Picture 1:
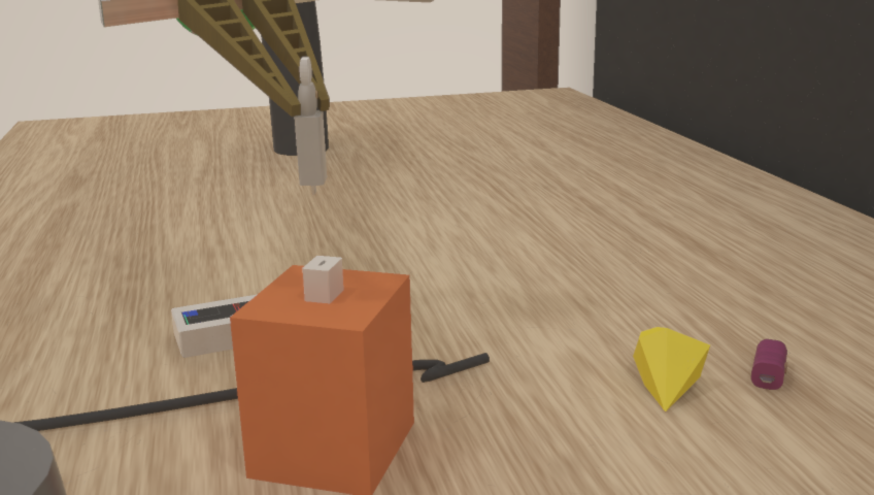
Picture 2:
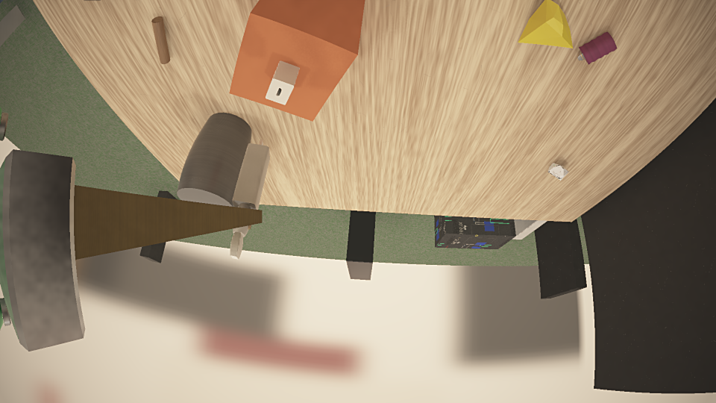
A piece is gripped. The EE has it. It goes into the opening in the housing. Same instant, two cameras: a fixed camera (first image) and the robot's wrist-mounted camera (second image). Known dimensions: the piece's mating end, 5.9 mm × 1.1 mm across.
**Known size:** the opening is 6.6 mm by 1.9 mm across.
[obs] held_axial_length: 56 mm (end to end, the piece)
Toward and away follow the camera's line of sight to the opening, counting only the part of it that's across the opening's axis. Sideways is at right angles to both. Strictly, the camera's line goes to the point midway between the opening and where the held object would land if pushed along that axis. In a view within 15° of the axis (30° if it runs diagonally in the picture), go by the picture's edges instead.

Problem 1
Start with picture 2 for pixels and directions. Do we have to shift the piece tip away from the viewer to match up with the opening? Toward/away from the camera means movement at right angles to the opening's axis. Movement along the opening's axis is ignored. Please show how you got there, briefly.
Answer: Picture 2: leading end at (262, 142), opening at (279, 92)
Picture 1: leading end at (314, 194), opening at (322, 263)
Let g be the gap along the axis, d the offset away from picture 2's camera, and s the offset to the right in picture 2
s ≈ -0.5 mm
In picture 2 it looks 25.1 mm out along the axis: 0.73 g + 0.68 d = 25.1
In picture 1 it looks 29.0 mm out along the axis: 0.94 g - 0.32 d - 0.12 s = 29.0
Solving: g = 31.7 mm, d = 2.8 mm
Answer: no
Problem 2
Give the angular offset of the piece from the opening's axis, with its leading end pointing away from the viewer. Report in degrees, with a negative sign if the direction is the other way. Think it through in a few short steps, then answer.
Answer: Leading end at (262, 142)
50 mm back along its center line: (237, 242)
If it were straight, that would be at (236, 242)
The difference has a component of 0.8 px away from the viewer
At about 0.56 px/mm, that's 0.8 / 0.56 = 1.4 mm
Its rear end leans asin(1.4 / 50) = 2° that way, so its leading end points toward the viewer
Answer: -2
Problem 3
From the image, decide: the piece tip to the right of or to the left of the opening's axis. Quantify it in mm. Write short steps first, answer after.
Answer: Leading end at (262, 142), opening at (279, 92)
Gap along the axis ≈ 31.9 mm
Pushed straight in, it lands at (277, 95)
Its miss has a component of 1.0 px to the left
Scale that way ≈ 1.83 px/mm
Offset = 1.0 / 1.83 = 0.5 mm
Answer: left, 0.5 mm
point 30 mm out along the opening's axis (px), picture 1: (318, 196)
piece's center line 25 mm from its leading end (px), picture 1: (310, 135)
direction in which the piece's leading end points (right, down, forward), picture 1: [0.02, 0.93, 0.36]
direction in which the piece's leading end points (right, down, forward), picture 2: [0.08, -0.91, 0.40]
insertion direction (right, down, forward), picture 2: [0.08, -0.90, 0.43]
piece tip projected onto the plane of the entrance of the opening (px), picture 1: (319, 265)
